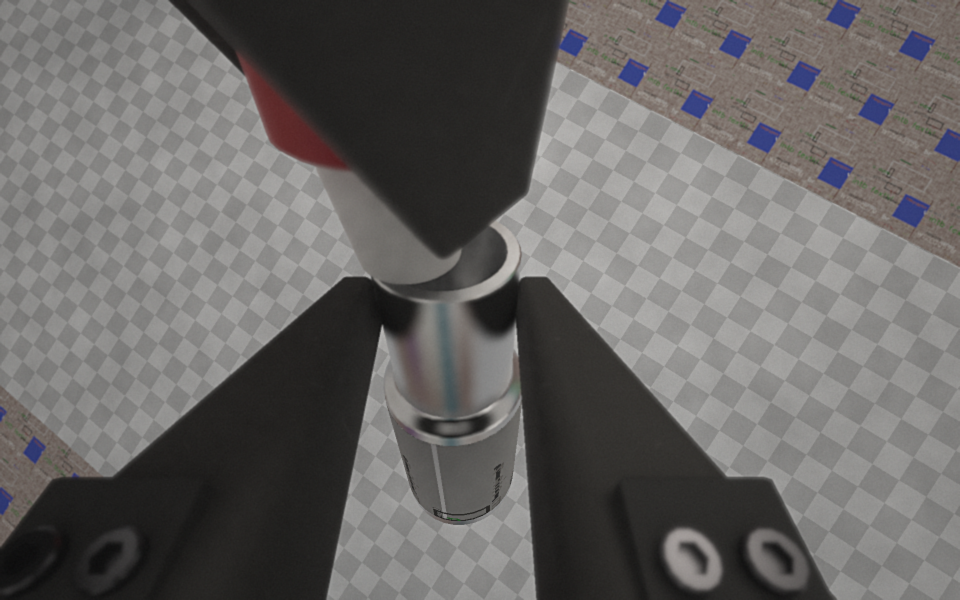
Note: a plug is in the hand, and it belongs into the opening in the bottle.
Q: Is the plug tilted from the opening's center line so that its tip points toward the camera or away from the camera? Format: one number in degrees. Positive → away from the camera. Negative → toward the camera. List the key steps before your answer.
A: Tip at [410, 250]
10 mm back along its center line: [404, 207]
If it were straight, that would be at [404, 207]
The difference has a component of 0.4 px toward the camera
At about 2.75 px/mm, that's 0.4 / 2.75 = 0.1 mm
Its tail end leans asin(0.1 / 10) = 1° that way, so its tip points away from the camera
=> +1
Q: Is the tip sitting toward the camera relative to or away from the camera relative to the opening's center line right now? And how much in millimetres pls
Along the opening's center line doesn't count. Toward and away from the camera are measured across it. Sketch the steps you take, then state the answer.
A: Tip at [410, 250], opening at [445, 249]
Gap along the axis ≈ 2.6 mm
Pushed straight in, it lands at [412, 260]
Its miss has a component of 8.1 px toward the camera
Scale that way ≈ 2.85 px/mm
Offset = 8.1 / 2.85 = 2.8 mm
=> Toward, 2.8 mm
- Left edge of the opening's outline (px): [381, 255]
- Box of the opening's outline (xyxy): [381, 216, 507, 291]
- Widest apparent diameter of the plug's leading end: 102 px
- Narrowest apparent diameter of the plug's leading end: 60 px
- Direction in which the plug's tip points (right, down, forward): [0.00, 0.73, 0.69]
